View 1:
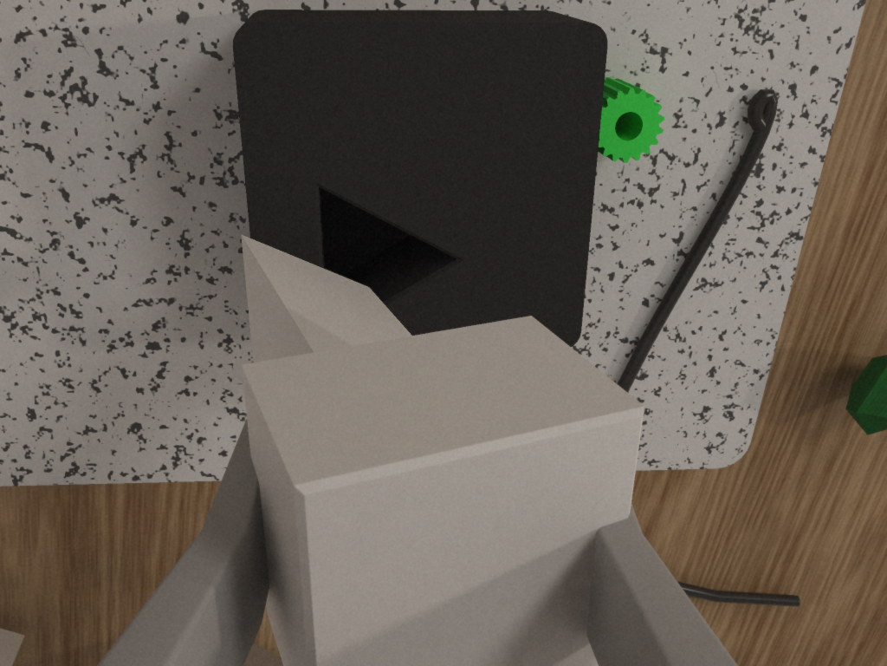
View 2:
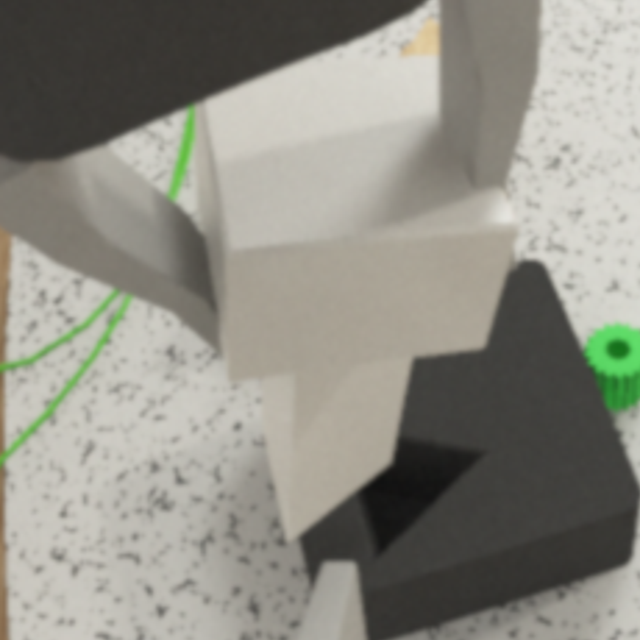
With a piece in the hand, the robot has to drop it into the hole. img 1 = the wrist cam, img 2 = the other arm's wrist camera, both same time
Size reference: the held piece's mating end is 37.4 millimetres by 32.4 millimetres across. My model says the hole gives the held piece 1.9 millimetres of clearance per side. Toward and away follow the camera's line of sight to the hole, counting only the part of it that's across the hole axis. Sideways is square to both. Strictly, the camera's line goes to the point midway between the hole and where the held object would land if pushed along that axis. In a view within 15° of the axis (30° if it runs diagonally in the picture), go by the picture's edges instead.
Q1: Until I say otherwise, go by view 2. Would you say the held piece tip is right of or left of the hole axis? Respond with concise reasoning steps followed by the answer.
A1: Tip at (313, 475), hole at (398, 478)
Gap along the axis ≈ 18.9 mm
Pushed straight in, it lands at (327, 506)
Its miss has a component of 75.7 px left
Scale that way ≈ 3.51 px/mm
Offset = 75.7 / 3.51 = 21.6 mm
Final answer: left
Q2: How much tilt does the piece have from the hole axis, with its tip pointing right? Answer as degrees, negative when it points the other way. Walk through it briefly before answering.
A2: Tip at (313, 475)
50 mm back along its center line: (323, 360)
If it were straight, that would be at (266, 372)
The difference has a component of 56.8 px right
At about 4.39 px/mm, that's 56.8 / 4.39 = 12.9 mm
Its rear end leans asin(12.9 / 50) = 15° that way, so its tip points left
Final answer: -15
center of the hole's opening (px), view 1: (368, 263)
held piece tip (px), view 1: (289, 298)
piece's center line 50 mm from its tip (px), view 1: (346, 386)
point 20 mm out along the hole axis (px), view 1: (372, 290)
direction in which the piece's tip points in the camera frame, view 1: [-0.39, -0.40, 0.83]
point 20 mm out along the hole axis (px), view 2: (387, 444)
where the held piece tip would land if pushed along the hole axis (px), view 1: (291, 272)
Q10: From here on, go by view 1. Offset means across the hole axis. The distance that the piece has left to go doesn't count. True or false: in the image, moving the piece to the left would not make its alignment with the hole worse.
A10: False
